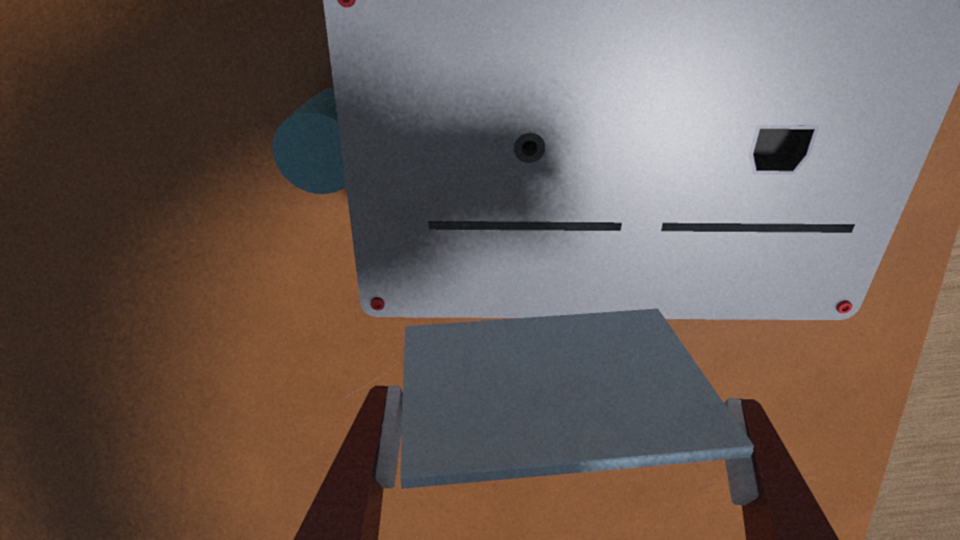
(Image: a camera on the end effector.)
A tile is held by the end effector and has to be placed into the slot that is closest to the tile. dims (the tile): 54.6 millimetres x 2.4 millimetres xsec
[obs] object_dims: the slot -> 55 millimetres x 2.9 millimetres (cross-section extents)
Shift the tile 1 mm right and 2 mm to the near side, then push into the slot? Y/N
No. That move goes the wrong way. Swing the tile's rear end 6 deg left and 4 deg to the far side, pivoting on its leading end. Shift the tile 1 mm right and 2 mm to the far side. Then push it straight in.
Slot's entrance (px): (525, 226)
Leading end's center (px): (533, 321)
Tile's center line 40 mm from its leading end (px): (579, 461)
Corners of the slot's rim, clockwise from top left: (428, 220), (622, 222), (620, 231), (428, 229)
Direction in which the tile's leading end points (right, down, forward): [-0.10, -0.46, 0.88]
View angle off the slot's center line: 28 deg
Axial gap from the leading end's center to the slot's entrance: 47 mm
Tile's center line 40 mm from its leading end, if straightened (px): (553, 476)
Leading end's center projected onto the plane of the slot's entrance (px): (519, 219)
